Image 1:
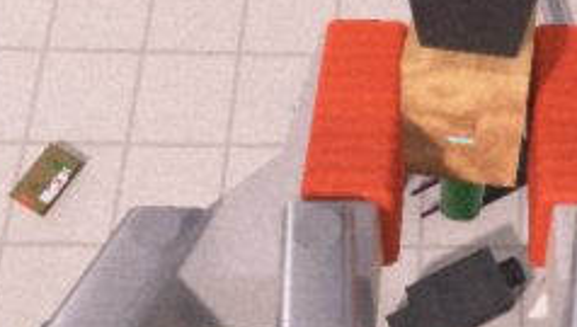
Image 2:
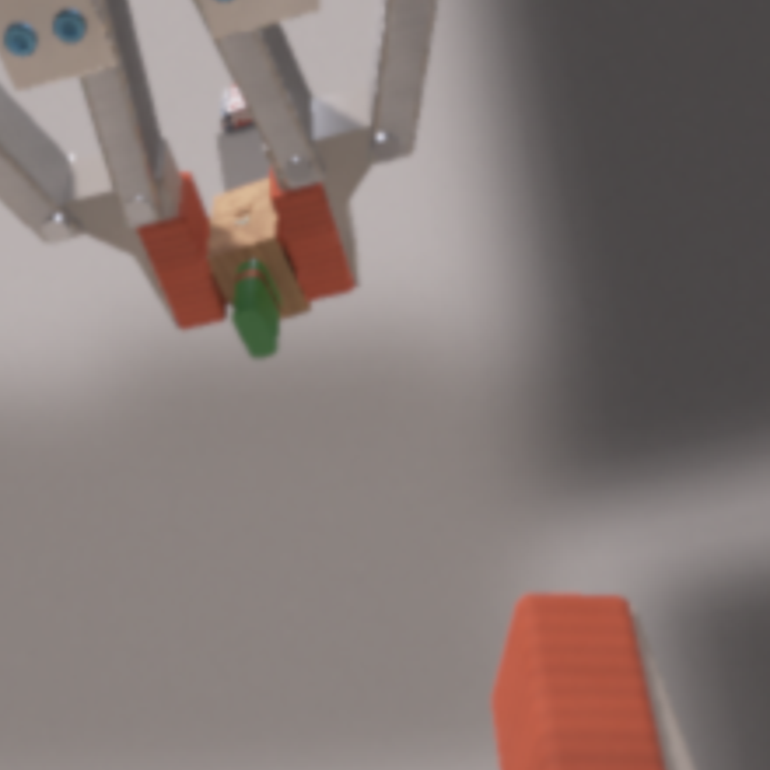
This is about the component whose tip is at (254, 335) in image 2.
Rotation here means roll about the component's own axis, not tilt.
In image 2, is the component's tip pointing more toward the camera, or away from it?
Toward
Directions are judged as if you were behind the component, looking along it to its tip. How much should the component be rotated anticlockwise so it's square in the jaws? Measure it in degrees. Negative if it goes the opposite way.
6
